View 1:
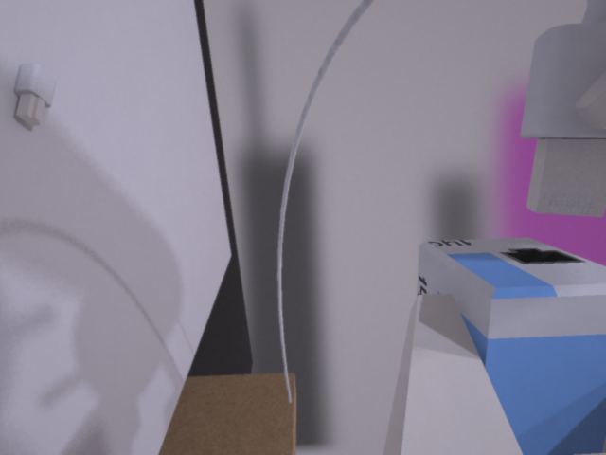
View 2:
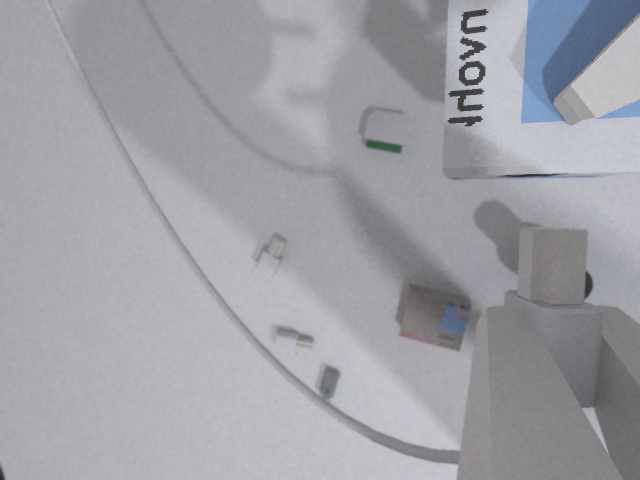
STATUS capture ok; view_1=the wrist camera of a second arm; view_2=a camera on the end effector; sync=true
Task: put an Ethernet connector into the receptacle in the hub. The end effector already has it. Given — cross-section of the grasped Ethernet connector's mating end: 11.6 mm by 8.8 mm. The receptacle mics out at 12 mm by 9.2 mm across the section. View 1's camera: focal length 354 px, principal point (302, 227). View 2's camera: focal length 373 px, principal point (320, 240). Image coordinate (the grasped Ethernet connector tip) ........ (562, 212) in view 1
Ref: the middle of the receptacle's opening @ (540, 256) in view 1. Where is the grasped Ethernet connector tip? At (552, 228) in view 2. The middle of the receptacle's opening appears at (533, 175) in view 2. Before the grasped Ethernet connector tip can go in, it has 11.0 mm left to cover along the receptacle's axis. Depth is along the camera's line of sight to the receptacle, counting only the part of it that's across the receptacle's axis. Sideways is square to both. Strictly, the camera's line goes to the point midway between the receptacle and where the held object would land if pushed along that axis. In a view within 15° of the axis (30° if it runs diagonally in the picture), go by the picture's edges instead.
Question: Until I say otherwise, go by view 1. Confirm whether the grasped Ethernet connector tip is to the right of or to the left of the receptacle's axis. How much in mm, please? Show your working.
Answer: Tip at (562, 212), receptacle at (540, 256)
Gap along the axis ≈ 11.0 mm
Pushed straight in, it lands at (555, 262)
Its miss has a component of 15.6 px right
Scale that way ≈ 5.5 px/mm
Offset = 15.6 / 5.5 = 2.8 mm
Answer: 2.8 mm right

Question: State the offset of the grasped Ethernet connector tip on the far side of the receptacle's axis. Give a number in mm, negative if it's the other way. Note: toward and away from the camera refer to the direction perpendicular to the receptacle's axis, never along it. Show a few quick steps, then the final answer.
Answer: View 1: tip at (562, 212), receptacle at (540, 256)
View 2: tip at (552, 228), receptacle at (533, 175)
Let g be the gap along the axis, d the offset away from view 1's camera, and s the offset to the right in view 1
s ≈ 2.8 mm
In view 1 it looks 9.8 mm out along the axis: 0.96 g + 0.26 d = 9.8
In view 2 it looks 4.1 mm across the axis (right is positive): -0.66 d + 0.75 s = 4.1
Solving: g = 11.0 mm, d = -3.0 mm
Answer: -3.0

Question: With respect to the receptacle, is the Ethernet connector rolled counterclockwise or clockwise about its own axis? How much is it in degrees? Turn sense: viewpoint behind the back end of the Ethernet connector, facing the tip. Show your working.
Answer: Across its tip, its midline runs from (530, 210) to (595, 214)
Matched to the receptacle, that would run from (535, 212) to (589, 212)
So it's rolled about 19° clockwise
Answer: 19 degrees clockwise

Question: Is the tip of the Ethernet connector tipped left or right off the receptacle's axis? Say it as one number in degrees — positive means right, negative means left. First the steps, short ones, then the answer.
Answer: Tip at (562, 212)
30 mm back along its center line: (591, 56)
If it were straight, that would be at (583, 57)
The difference has a component of 8.1 px right
At about 6.76 px/mm, that's 8.1 / 6.76 = 1.2 mm
Its back end leans asin(1.2 / 30) = 2° that way, so its tip points left
Answer: -2
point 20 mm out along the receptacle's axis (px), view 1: (551, 167)
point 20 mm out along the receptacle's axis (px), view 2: (527, 268)
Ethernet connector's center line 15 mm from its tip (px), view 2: (549, 298)
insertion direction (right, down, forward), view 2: [0.00, -0.99, -0.13]
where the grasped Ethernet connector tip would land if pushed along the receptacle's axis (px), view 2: (556, 174)

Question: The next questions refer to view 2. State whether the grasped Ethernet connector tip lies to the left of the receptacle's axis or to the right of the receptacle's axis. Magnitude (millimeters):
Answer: 4.1 mm right

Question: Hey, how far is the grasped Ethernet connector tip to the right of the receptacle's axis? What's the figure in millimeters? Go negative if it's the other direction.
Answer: 4.1
